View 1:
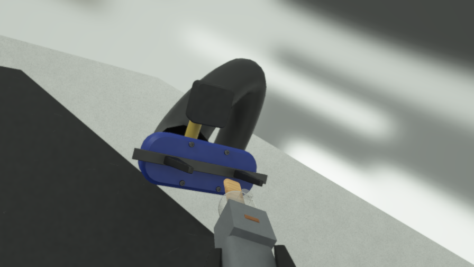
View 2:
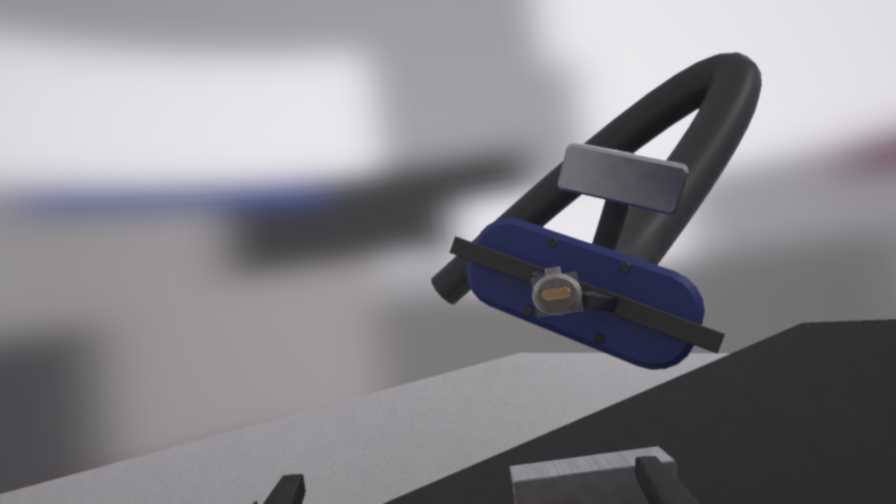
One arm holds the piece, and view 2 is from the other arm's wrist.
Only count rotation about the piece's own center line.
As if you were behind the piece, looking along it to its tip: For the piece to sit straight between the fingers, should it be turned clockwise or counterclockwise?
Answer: counterclockwise
